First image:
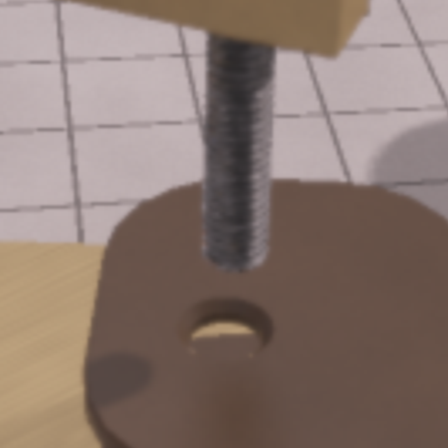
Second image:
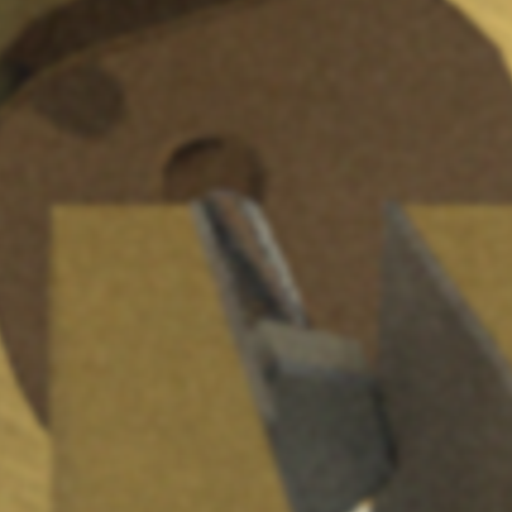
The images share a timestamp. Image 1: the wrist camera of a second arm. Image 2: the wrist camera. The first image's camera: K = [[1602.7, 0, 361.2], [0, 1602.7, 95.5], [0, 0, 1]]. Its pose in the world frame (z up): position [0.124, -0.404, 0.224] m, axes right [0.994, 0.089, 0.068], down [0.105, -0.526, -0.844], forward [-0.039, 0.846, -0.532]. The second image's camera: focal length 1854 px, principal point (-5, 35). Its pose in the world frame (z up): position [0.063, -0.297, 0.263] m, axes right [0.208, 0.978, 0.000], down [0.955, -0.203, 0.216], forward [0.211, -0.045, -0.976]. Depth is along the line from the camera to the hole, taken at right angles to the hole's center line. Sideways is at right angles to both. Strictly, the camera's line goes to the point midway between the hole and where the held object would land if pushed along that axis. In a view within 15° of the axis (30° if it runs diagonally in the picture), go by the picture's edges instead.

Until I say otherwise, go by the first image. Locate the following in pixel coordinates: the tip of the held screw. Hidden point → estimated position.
(234, 253)
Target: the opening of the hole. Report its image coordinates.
(225, 328)
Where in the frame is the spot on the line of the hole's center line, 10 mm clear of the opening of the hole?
(228, 242)
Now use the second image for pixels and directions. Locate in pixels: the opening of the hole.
(208, 183)
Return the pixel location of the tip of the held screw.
(221, 228)
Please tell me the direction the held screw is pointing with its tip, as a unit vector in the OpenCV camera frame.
[0.00, -0.22, 0.98]
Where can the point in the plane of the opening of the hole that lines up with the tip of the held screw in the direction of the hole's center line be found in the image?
(208, 191)
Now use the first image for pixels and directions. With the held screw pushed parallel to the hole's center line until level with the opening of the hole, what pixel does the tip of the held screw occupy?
(231, 329)
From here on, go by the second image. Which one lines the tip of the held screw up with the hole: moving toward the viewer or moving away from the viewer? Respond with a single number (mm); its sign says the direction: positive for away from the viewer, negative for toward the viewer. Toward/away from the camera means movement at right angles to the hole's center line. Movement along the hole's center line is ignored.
-1
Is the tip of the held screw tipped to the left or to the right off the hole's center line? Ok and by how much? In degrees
0°
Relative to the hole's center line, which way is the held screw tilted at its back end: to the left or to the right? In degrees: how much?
0°
